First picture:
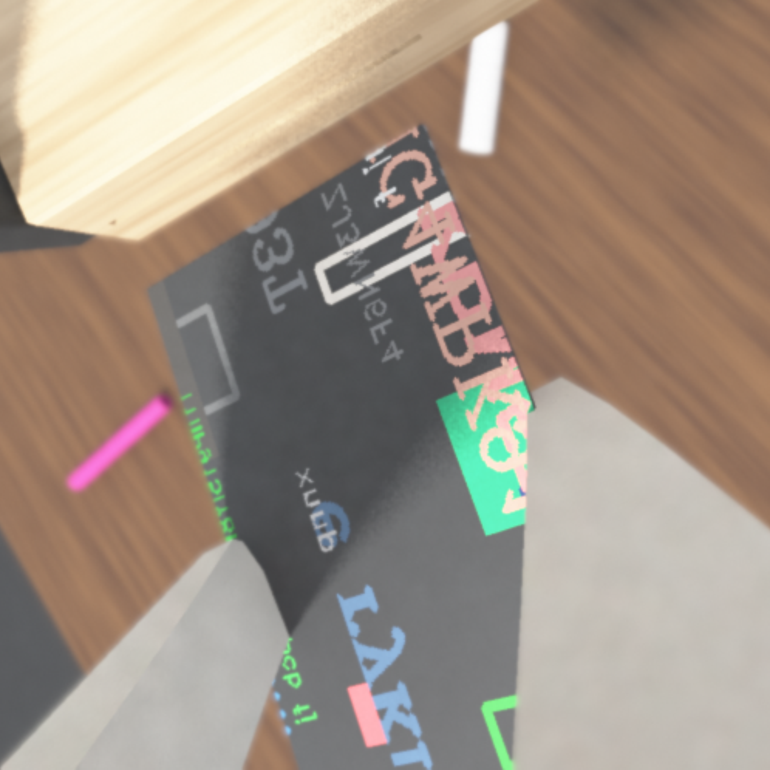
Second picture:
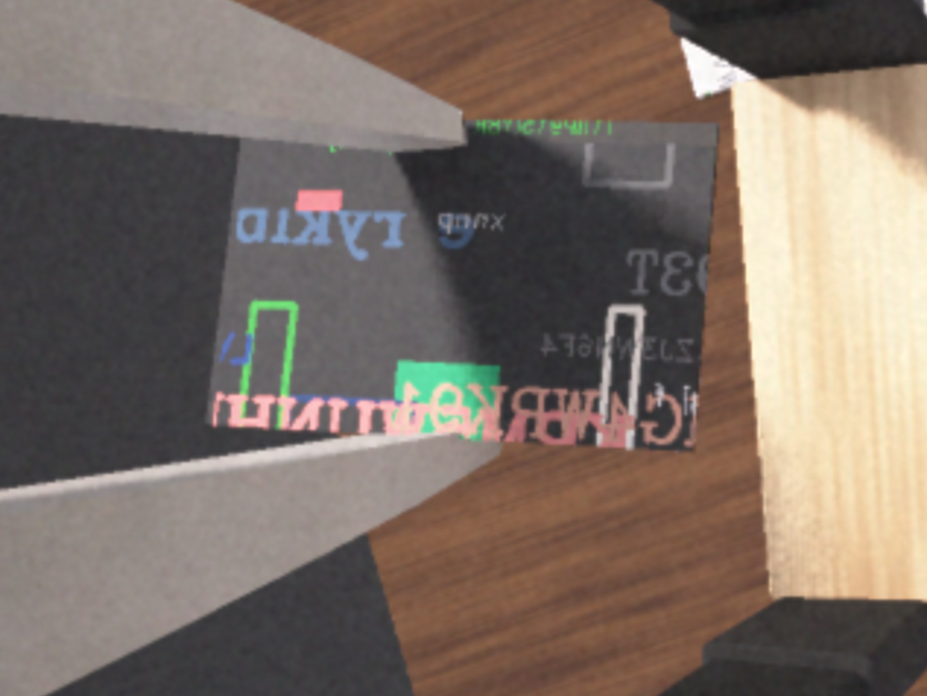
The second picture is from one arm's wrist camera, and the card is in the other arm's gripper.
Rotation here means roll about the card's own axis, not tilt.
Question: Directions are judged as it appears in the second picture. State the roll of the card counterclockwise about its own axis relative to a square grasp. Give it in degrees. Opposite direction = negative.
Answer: -13
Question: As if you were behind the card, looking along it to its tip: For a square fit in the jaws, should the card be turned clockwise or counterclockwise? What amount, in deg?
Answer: Clockwise, 13 degrees
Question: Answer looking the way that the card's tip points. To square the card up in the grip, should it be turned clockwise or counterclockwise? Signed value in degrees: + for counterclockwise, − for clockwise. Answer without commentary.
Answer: -13
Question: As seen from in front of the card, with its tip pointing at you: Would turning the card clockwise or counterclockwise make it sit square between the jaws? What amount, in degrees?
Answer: Counterclockwise, 13 degrees
